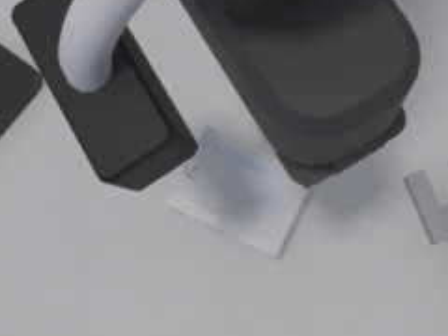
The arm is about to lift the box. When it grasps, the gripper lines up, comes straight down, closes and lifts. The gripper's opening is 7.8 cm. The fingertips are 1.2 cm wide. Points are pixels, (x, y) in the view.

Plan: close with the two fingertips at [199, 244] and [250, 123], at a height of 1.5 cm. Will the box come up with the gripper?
Yes
